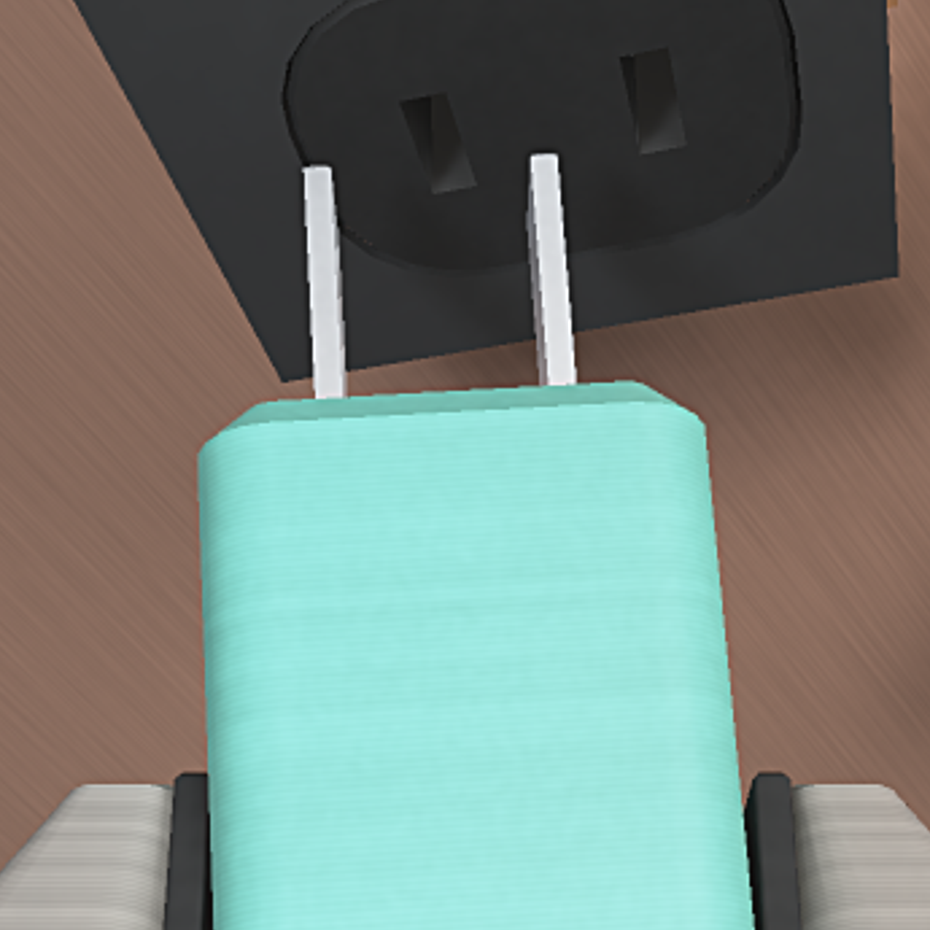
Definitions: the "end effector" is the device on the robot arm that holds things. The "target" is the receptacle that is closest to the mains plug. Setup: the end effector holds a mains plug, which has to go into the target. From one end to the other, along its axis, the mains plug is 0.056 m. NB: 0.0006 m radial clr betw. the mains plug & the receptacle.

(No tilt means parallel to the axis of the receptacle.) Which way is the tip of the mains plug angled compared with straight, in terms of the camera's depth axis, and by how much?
Toward the camera, 8°
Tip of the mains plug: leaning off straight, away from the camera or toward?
Toward
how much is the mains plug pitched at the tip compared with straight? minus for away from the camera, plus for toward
+8°
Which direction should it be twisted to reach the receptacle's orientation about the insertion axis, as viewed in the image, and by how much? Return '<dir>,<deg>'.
counterclockwise,14
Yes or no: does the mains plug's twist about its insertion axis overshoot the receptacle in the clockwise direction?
Yes
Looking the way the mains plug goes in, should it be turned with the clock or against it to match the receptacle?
Against it
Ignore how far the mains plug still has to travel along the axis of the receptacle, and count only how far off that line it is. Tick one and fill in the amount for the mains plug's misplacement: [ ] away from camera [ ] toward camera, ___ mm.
Away from camera, 0.7 mm
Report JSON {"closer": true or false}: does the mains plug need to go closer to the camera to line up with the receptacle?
{"closer": true}
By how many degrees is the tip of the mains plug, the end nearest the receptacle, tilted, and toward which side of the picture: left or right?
2° to the left
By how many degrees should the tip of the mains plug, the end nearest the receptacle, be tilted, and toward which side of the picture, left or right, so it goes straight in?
2° to the right
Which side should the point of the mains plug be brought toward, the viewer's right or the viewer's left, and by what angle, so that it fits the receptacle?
The viewer's right, 2°
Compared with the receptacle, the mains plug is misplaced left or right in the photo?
Left
